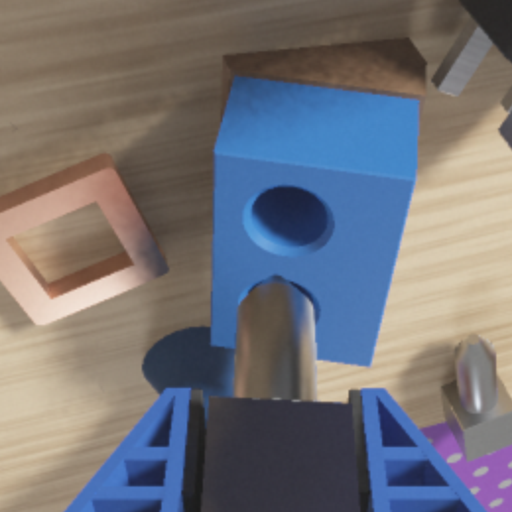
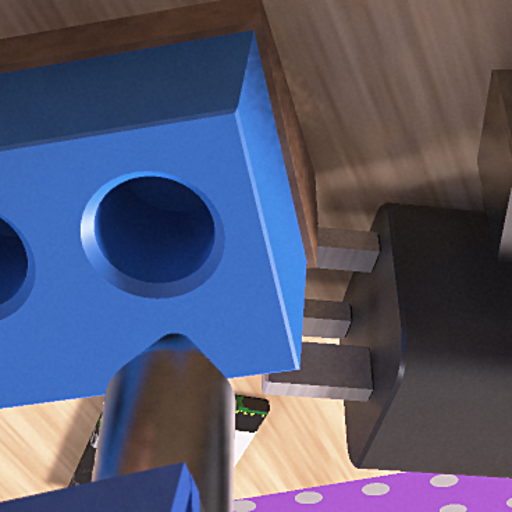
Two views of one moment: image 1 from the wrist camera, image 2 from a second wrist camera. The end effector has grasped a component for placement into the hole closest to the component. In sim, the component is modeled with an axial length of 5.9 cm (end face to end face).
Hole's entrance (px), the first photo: (288, 222)
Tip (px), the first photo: (275, 283)
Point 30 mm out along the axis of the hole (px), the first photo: (269, 328)
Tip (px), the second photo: (175, 347)
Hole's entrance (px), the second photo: (152, 236)
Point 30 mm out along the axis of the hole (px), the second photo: (108, 385)
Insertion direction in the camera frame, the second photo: [0.07, -0.33, 0.94]
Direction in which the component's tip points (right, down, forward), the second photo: [0.00, -0.43, 0.90]
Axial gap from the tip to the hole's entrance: 25.0 mm
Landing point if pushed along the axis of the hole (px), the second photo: (202, 228)
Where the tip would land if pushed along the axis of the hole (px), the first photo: (290, 196)
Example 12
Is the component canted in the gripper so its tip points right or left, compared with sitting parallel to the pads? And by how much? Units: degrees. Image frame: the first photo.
0.0°
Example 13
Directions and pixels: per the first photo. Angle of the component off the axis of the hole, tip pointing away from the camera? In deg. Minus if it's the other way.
3.1
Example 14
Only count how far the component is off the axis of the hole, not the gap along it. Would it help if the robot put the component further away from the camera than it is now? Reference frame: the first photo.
Yes
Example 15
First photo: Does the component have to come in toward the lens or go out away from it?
out
